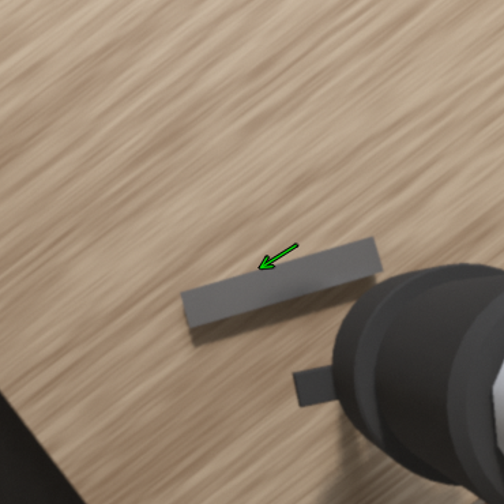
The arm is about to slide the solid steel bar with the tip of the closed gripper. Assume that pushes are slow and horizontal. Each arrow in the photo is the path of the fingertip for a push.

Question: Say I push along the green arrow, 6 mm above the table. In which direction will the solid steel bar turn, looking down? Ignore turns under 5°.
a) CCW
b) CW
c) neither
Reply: c
